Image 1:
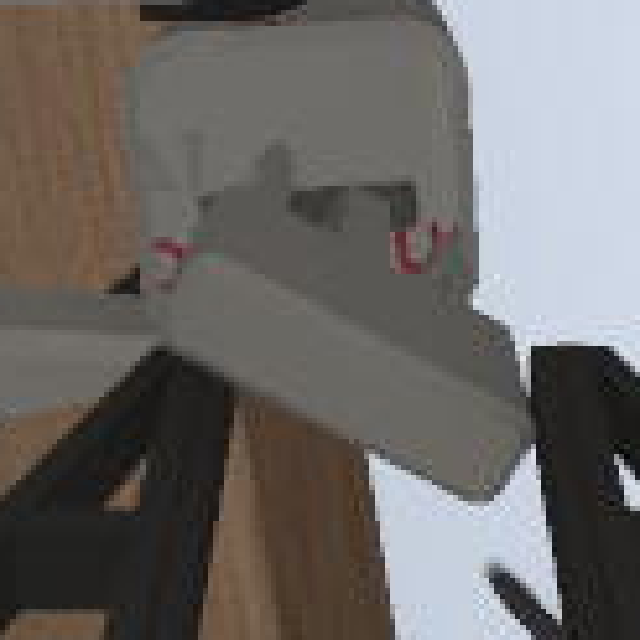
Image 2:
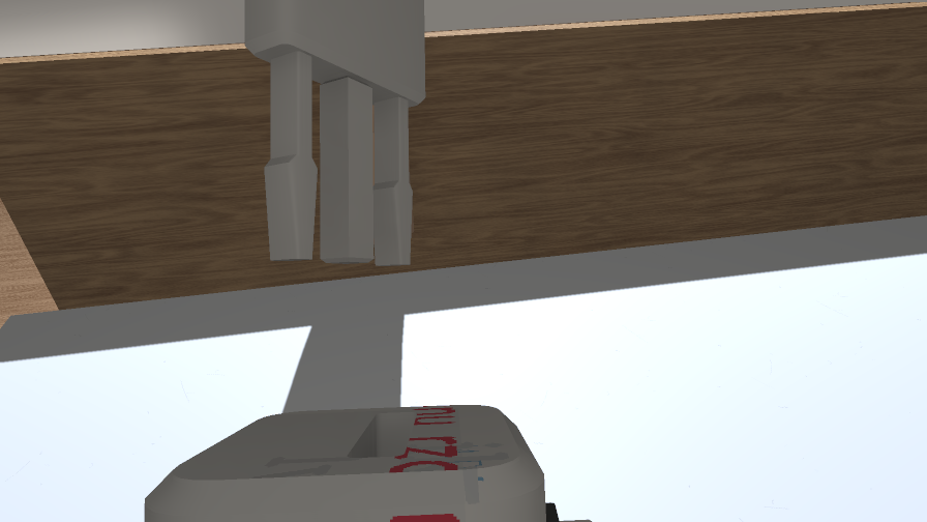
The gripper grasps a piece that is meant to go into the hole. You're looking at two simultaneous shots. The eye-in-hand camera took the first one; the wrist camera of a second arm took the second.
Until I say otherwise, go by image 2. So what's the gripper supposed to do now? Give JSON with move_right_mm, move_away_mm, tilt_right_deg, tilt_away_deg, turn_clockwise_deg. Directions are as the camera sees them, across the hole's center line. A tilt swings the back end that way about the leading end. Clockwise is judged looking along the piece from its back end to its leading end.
{"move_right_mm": 4.3, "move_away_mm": -5.9, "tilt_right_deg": -1, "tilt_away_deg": 2, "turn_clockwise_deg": -33}

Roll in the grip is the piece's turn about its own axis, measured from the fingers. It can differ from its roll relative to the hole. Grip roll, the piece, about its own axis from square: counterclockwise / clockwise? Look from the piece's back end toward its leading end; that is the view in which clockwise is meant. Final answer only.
clockwise
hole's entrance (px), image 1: x=309, y=212
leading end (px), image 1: x=356, y=211
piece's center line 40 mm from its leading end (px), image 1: x=347, y=377
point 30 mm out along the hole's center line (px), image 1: x=302, y=302
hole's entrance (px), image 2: x=387, y=430
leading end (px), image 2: x=347, y=262
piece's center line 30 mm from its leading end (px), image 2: x=345, y=27
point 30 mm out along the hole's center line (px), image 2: x=381, y=169
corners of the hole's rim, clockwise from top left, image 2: x=376, y=413, x=417, y=411, x=403, y=456, x=345, y=458
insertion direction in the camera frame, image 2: [0.03, 1.00, -0.08]
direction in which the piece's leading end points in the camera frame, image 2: [0.02, 1.00, -0.06]
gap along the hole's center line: 20 mm
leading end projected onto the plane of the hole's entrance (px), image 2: x=350, y=423
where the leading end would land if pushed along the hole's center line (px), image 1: x=355, y=162

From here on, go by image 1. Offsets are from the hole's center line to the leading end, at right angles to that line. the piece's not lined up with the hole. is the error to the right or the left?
to the right

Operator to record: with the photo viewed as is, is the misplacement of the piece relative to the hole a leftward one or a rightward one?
Rightward
